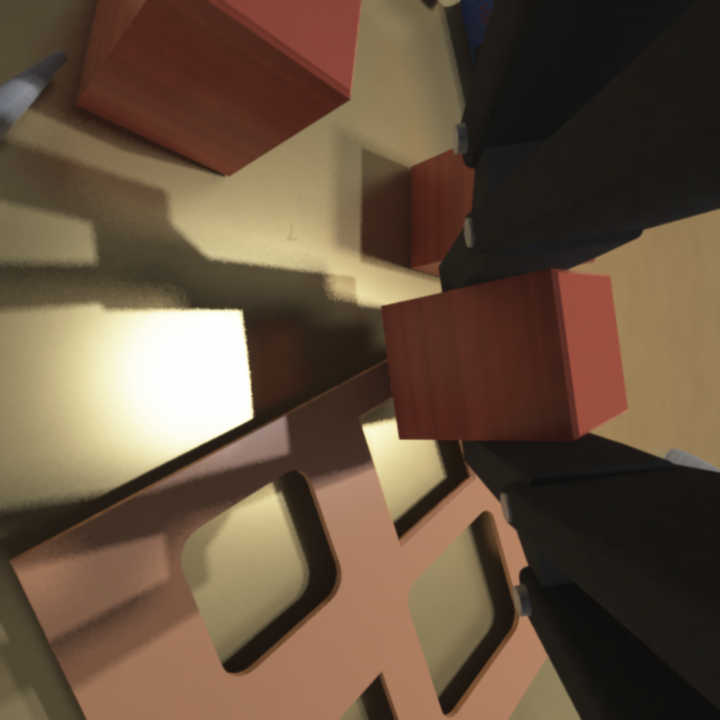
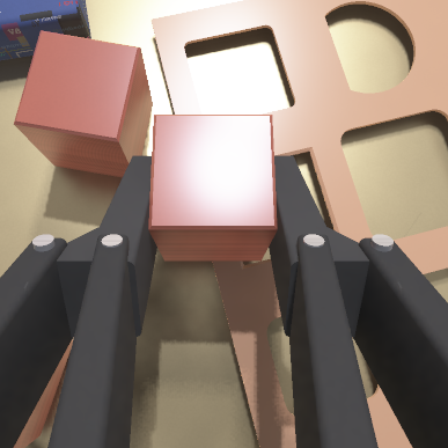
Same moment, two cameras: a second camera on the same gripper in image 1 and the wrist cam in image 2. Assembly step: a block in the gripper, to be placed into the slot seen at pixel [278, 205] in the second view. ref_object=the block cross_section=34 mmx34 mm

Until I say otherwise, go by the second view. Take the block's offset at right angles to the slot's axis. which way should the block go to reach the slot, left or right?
right
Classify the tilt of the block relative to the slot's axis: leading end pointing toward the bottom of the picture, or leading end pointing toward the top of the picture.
down
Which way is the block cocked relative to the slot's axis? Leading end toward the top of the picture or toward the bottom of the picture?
down
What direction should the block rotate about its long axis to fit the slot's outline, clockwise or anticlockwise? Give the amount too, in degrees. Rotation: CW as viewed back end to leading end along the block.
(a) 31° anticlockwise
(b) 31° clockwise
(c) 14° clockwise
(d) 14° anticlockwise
d
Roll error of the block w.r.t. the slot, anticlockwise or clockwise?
clockwise
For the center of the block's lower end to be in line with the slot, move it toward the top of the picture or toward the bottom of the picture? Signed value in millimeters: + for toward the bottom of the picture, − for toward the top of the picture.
-5.8
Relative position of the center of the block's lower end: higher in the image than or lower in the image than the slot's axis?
lower
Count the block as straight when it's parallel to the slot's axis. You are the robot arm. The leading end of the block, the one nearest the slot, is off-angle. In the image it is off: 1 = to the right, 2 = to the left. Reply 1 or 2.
1
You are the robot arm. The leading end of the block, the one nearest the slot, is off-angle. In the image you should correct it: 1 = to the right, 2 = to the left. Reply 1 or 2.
2
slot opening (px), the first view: (423, 450)
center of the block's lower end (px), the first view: (426, 366)
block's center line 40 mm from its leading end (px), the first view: (571, 350)
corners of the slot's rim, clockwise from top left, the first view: (362, 419), (443, 369), (473, 476), (401, 542)
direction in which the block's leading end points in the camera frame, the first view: [-0.73, 0.10, 0.68]
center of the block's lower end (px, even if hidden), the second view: (213, 215)
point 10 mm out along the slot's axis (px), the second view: (282, 199)
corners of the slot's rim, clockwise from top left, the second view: (218, 171), (310, 150), (339, 241), (244, 265)
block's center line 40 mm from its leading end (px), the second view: (213, 175)
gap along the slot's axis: 9.4 mm
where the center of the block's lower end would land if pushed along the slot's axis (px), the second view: (212, 220)
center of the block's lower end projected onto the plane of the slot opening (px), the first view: (400, 367)
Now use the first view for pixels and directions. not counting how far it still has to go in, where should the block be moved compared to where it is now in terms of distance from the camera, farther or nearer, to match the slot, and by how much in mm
farther, 10.1 mm
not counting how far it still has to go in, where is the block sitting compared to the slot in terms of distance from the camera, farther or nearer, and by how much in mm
nearer, 10.1 mm
